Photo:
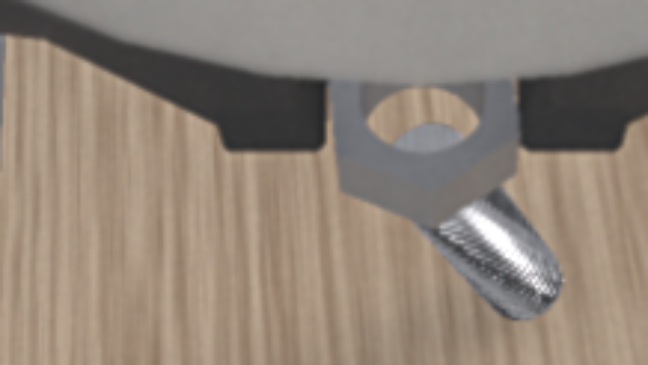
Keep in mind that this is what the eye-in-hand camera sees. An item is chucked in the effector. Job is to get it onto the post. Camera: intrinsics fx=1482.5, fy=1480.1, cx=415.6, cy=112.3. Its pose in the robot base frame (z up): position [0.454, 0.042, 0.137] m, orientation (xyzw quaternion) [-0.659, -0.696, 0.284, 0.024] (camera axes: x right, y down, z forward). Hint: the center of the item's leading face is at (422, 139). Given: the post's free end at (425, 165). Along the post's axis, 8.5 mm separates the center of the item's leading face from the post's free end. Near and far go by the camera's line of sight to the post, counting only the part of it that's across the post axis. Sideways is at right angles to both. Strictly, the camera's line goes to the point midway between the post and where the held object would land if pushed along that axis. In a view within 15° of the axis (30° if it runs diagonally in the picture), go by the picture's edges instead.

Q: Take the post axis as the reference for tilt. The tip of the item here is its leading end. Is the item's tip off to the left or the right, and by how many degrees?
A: The left, 16.4°

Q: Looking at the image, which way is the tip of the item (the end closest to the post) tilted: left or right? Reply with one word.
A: left
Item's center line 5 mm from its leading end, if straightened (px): (399, 110)
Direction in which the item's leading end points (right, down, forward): [0.01, 0.47, 0.88]

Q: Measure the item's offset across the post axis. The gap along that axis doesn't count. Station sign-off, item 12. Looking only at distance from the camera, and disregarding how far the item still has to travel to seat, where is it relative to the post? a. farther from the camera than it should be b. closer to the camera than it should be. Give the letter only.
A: b
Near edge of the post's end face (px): (451, 197)
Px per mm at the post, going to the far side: 10.7

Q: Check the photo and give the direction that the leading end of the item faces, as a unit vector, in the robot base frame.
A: [0.06, -0.33, -0.94]

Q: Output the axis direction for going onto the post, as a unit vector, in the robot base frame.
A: [0.00, 0.00, -1.00]
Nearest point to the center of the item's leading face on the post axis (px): (387, 120)
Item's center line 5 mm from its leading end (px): (422, 107)
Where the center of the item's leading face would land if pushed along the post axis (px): (459, 184)
